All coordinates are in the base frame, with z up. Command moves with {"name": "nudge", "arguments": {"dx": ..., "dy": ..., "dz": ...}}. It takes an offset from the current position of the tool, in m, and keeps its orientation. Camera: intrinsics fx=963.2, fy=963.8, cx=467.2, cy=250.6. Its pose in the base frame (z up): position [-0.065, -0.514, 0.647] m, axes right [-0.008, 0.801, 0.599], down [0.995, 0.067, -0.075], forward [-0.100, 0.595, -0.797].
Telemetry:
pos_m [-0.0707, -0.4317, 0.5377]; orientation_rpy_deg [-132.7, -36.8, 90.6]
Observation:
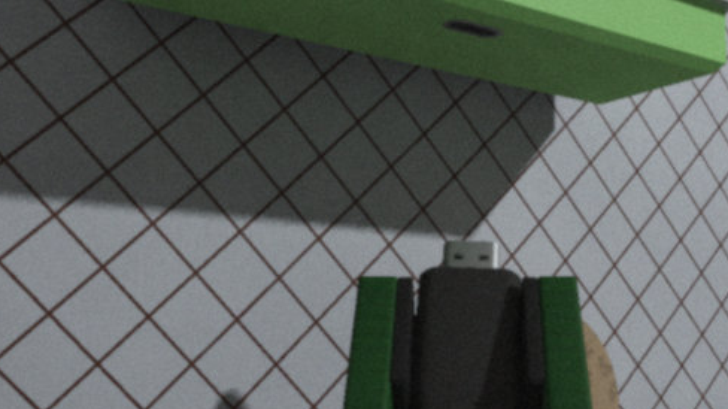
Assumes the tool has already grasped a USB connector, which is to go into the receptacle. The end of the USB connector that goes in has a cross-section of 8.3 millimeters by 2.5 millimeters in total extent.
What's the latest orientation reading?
[-132.7, -36.8, 90.6]
